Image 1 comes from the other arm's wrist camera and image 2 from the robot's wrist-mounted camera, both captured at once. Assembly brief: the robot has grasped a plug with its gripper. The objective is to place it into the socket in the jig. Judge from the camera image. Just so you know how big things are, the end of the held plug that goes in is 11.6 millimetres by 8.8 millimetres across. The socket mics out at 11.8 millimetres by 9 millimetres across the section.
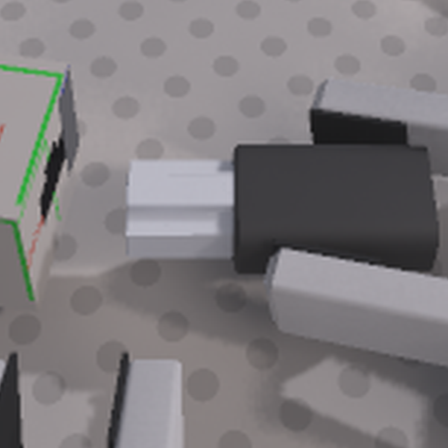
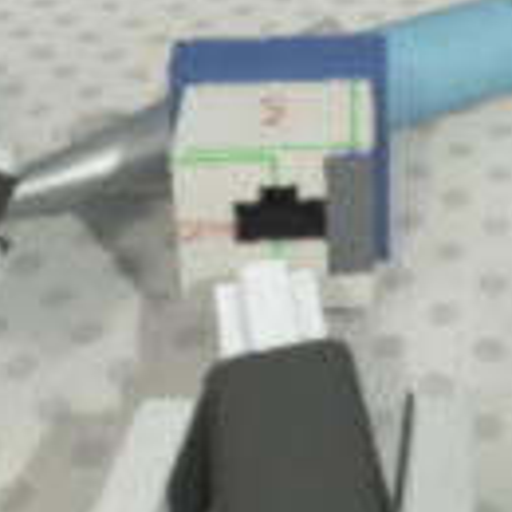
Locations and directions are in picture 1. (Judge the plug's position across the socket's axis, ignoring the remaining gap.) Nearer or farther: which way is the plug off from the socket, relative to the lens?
Farther

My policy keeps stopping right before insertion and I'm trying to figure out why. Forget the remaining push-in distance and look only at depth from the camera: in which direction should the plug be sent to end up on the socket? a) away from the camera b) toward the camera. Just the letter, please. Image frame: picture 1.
b

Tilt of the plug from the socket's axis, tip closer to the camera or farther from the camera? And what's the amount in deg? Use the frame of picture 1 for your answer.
closer, 5°

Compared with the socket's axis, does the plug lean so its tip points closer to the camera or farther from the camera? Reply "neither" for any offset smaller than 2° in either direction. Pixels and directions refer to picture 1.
closer

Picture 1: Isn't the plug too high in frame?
No

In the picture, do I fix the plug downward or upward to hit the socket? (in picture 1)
Fix it upward in the picture.

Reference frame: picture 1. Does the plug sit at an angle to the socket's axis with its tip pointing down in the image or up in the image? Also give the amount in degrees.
down, 8°

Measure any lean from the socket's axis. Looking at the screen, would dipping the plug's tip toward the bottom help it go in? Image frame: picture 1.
No

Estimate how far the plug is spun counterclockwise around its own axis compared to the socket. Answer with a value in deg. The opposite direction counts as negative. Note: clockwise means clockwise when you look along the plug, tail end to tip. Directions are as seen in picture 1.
2

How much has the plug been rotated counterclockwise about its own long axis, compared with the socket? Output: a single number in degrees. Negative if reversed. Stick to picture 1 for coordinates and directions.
2
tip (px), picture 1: (128, 208)
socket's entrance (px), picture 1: (53, 177)
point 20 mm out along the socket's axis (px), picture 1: (192, 197)
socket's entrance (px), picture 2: (280, 220)
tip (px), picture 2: (265, 297)
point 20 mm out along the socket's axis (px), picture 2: (271, 327)
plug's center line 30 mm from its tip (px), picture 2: (298, 490)
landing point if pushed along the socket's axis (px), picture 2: (270, 241)
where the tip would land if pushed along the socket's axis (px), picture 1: (52, 197)
